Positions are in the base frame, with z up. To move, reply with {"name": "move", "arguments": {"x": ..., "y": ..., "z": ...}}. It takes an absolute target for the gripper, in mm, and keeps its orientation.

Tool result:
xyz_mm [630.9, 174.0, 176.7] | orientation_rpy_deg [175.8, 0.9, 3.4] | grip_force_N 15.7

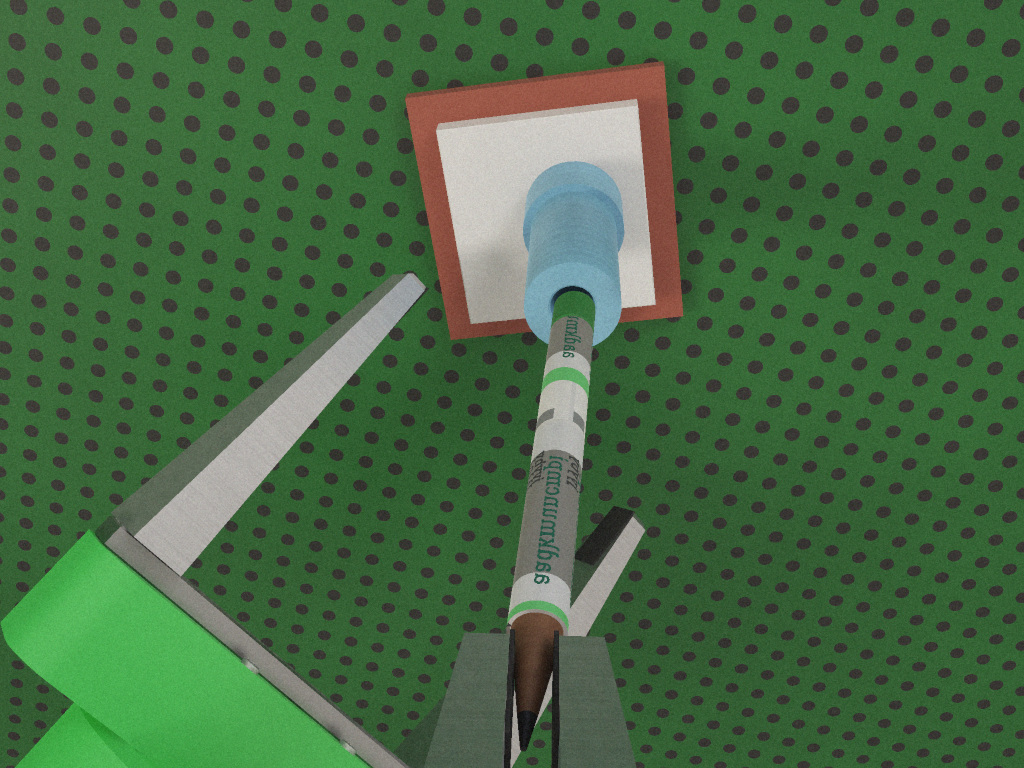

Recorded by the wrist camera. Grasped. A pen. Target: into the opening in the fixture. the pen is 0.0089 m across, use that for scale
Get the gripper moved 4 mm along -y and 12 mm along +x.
{"name": "move", "arguments": {"x": 642.9, "y": 170.0, "z": 176.7}}
